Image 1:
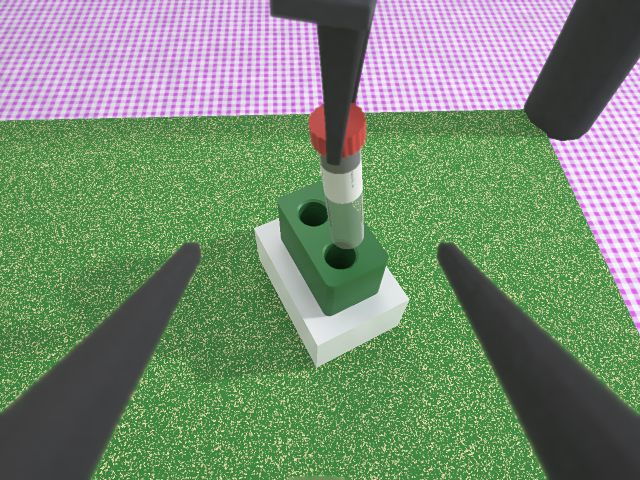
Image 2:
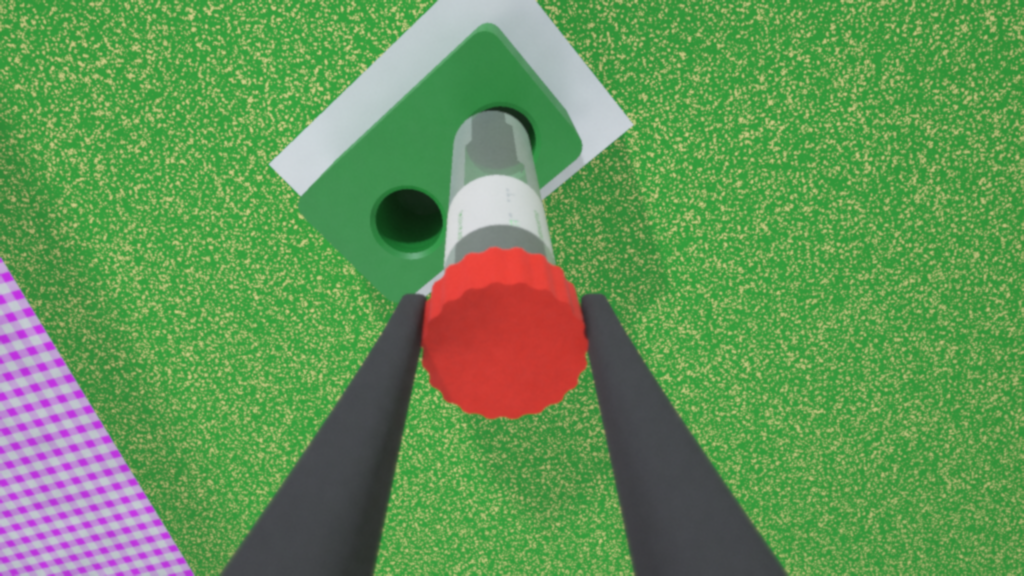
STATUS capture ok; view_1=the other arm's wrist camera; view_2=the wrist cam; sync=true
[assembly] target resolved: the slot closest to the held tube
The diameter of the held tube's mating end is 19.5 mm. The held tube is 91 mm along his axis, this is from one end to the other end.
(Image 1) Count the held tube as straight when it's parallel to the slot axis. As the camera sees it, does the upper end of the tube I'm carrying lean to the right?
No
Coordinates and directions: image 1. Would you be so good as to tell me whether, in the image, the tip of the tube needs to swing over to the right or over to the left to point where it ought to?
It needs to swing 7° over to the left.
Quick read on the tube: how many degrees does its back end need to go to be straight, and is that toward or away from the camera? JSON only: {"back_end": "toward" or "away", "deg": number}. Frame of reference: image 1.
{"back_end": "away", "deg": 2}
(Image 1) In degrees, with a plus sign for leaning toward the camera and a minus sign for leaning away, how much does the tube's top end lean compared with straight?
+2°
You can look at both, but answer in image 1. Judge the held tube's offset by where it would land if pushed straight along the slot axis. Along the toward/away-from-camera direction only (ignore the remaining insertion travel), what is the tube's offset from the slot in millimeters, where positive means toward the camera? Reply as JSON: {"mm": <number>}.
{"mm": -2.0}
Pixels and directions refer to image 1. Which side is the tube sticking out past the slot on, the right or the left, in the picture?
right
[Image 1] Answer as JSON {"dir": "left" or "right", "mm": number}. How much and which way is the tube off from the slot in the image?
{"dir": "right", "mm": 3.0}
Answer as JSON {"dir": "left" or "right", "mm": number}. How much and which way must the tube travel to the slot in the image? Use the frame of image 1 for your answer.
{"dir": "left", "mm": 3.0}
